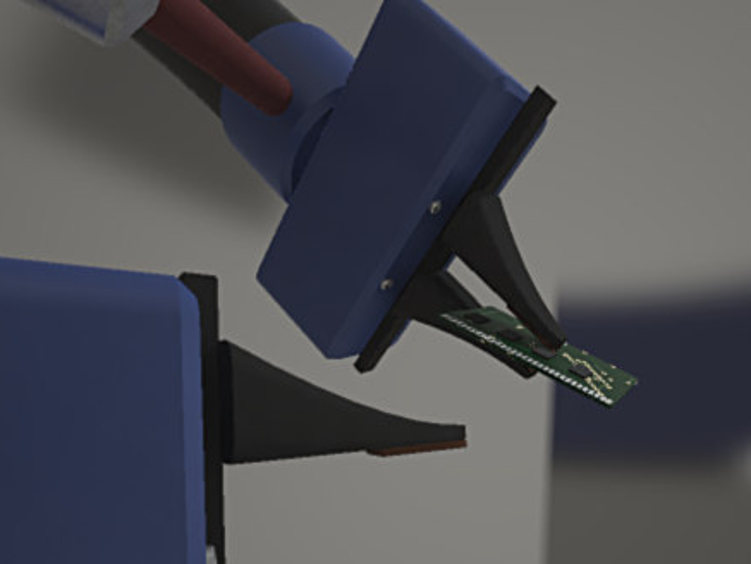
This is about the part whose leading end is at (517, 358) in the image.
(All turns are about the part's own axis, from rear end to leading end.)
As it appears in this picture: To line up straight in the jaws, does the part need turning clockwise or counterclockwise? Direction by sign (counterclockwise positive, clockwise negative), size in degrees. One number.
-19
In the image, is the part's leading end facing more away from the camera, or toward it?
Toward
